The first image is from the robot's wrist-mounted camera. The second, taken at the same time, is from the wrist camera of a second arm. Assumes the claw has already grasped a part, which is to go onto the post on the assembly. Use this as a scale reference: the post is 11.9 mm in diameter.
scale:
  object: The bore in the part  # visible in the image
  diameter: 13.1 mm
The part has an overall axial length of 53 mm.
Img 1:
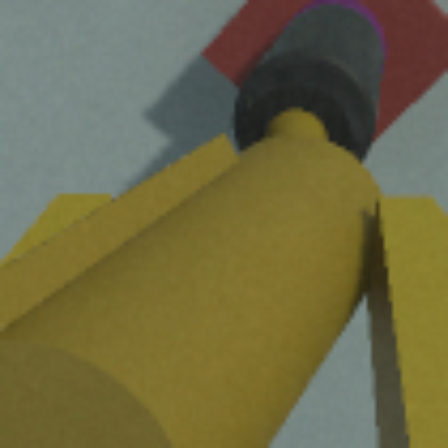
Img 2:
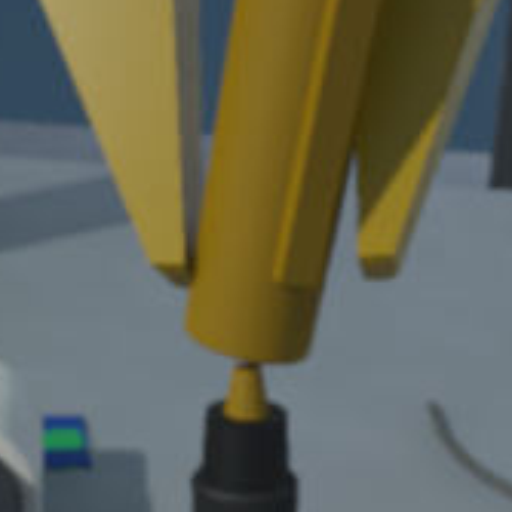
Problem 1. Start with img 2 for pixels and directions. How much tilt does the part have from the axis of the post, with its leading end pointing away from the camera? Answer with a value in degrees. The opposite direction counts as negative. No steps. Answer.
+1.7
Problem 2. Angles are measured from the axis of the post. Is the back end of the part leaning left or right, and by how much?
Right, 9.5°
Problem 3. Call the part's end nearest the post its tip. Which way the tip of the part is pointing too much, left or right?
It points too much to the left.
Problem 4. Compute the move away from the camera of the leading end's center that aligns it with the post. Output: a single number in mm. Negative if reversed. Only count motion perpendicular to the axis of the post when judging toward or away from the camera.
-6
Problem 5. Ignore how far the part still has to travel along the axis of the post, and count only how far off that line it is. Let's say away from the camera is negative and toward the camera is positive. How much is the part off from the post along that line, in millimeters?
-6 mm
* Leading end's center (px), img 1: (298, 227)
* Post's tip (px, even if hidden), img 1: (290, 155)
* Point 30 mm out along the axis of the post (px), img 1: (249, 255)
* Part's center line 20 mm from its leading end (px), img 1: (231, 296)
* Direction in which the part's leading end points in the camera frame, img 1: [0.32, -0.32, 0.89]
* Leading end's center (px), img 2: (247, 340)
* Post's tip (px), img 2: (247, 367)
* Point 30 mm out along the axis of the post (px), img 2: (253, 106)
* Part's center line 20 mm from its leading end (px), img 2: (277, 180)
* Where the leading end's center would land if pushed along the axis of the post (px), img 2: (246, 351)
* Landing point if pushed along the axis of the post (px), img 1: (299, 222)
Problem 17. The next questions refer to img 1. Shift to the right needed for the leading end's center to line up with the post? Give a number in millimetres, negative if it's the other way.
-1
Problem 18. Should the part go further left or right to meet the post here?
left
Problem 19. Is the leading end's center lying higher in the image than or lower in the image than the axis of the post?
Lower
